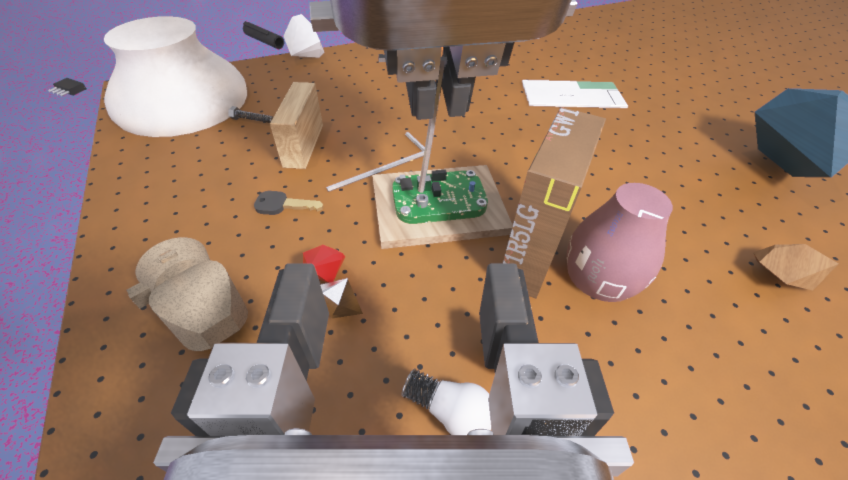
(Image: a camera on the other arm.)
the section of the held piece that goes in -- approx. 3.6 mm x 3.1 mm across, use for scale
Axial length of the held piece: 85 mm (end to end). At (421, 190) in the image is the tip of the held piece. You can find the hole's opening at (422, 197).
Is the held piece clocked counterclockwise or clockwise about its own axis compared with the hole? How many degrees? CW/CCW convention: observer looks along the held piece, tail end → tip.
Hard to tell from this view: probably between 23° clockwise and 37° counterclockwise. A closer look or another angle would help.
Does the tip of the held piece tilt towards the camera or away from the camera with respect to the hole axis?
away
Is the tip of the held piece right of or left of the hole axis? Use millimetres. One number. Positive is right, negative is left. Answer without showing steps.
-0.8
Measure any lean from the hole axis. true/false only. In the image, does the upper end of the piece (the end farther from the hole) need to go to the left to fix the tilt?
true
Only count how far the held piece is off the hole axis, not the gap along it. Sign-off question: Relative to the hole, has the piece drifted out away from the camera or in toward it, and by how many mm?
In toward the camera, 1.6 mm
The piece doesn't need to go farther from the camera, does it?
Yes, it does.
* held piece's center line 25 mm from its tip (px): (426, 159)
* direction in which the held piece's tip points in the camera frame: [-0.12, 0.62, 0.77]
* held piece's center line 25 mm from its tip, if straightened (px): (421, 157)
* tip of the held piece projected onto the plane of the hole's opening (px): (420, 199)
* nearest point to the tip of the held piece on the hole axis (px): (422, 189)
